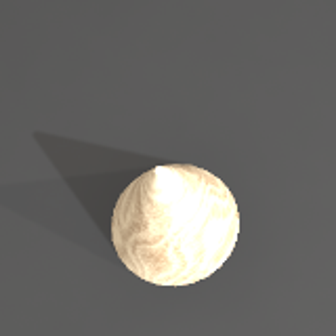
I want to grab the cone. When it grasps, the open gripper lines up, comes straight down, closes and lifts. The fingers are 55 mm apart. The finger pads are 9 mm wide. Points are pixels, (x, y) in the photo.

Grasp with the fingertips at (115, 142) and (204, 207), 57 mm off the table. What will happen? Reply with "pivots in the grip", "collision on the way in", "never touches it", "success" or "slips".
success
